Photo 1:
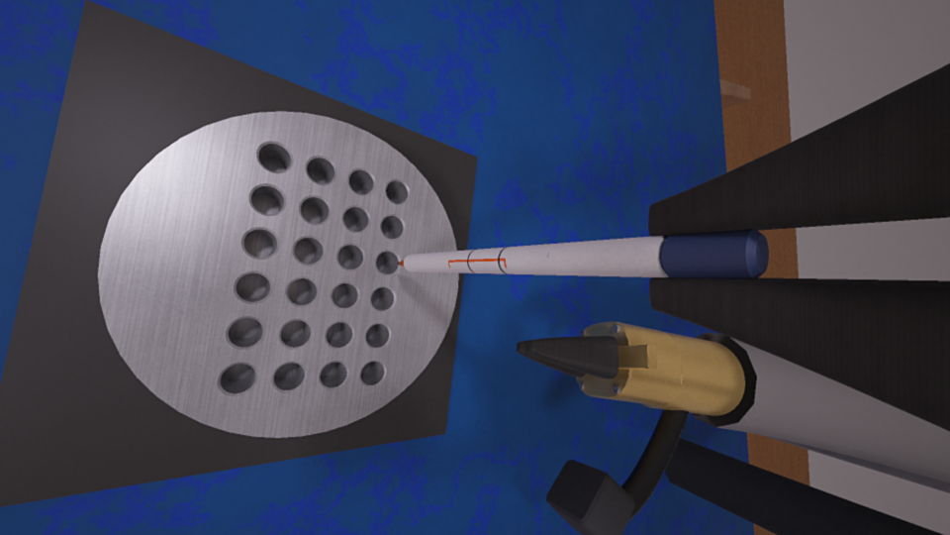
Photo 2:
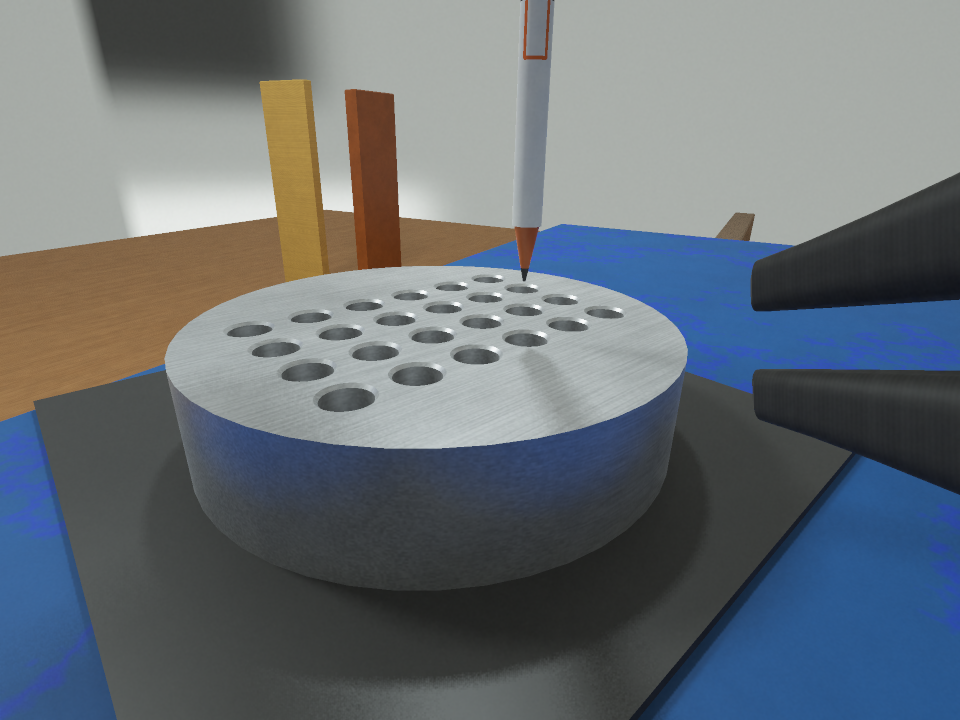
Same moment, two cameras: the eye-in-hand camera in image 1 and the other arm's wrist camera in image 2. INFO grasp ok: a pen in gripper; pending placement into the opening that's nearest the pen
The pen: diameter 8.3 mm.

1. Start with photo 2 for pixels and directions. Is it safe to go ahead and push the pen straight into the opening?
Yes. It's lined up and straight, so push it straight in.
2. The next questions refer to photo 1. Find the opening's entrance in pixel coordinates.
[388, 262]
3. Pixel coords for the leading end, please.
[398, 263]
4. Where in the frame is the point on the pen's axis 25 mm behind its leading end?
[420, 262]
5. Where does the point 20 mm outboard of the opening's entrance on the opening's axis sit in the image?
[402, 262]
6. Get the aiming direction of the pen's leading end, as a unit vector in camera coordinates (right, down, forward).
[-0.58, 0.00, 0.82]
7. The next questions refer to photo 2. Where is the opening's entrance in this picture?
[526, 337]
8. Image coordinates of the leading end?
[524, 281]
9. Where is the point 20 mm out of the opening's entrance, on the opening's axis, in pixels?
[529, 273]
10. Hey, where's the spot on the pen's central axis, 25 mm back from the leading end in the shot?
[528, 192]
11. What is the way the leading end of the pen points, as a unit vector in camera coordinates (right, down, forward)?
[-0.02, 0.92, 0.38]
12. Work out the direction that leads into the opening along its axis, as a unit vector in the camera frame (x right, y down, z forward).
[-0.02, 0.92, 0.38]
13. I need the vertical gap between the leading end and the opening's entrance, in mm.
17.5
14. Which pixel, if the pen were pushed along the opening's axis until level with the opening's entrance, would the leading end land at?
[521, 337]
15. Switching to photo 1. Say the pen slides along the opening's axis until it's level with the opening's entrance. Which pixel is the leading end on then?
[385, 263]
